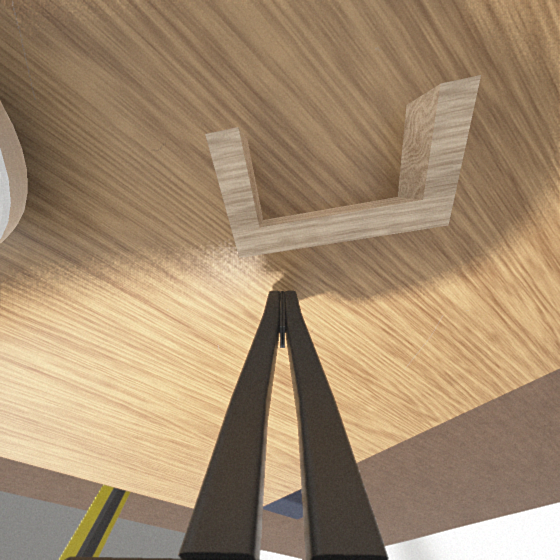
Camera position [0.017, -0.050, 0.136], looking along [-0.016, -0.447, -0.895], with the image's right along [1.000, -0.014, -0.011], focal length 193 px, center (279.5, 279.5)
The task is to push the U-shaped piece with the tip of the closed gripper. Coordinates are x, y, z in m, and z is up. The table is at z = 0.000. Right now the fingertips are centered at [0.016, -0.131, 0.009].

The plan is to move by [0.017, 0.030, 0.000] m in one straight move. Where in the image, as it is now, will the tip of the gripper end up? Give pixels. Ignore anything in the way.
[305, 264]

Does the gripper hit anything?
No.

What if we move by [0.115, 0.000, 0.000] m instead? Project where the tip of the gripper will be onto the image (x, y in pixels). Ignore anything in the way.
[432, 299]

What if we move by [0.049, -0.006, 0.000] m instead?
[344, 306]

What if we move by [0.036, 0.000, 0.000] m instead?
[328, 300]

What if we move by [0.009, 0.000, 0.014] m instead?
[295, 310]
